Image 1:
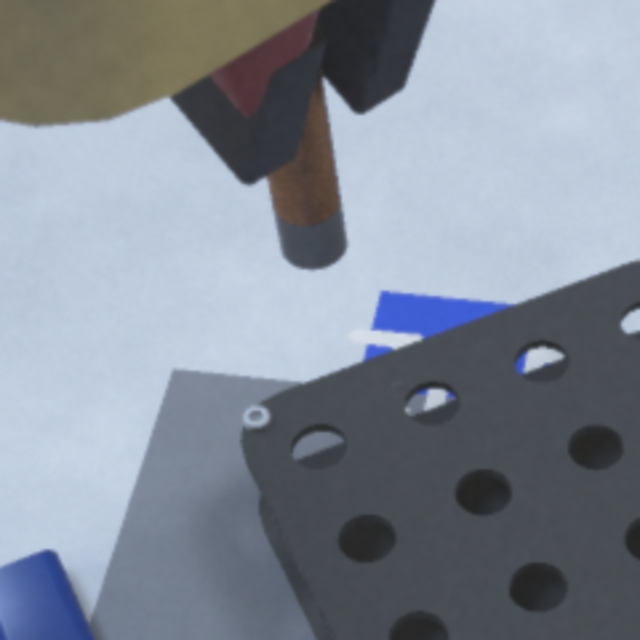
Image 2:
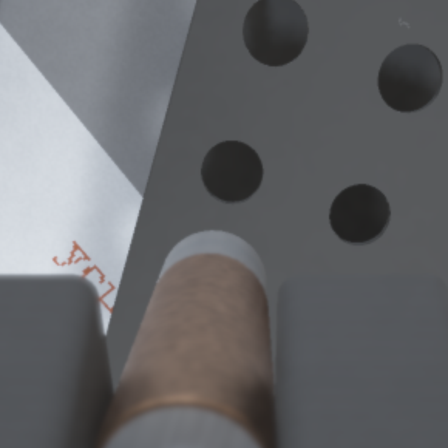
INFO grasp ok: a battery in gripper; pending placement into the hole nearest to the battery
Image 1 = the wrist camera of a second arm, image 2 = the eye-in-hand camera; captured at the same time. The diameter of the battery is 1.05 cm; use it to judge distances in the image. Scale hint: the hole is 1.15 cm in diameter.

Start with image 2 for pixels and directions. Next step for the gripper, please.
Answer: It's lined up and straight, so guide it straight in.

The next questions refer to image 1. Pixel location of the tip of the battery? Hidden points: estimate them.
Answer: (314, 247)

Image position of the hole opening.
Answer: (367, 538)

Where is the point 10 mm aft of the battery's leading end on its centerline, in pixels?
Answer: (306, 200)

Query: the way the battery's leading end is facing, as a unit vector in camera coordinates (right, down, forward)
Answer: [-0.01, 0.54, 0.84]

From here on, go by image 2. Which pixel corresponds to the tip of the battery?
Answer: (213, 282)

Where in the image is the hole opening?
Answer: (232, 172)

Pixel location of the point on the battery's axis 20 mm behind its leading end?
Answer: (204, 346)

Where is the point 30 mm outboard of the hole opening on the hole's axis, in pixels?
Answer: (227, 200)

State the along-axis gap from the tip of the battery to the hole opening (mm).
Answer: 81.0

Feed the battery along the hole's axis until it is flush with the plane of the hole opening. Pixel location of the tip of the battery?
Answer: (232, 170)

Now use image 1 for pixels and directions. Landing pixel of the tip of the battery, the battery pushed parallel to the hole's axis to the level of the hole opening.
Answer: (365, 537)

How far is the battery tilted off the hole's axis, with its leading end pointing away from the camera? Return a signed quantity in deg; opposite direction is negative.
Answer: 0
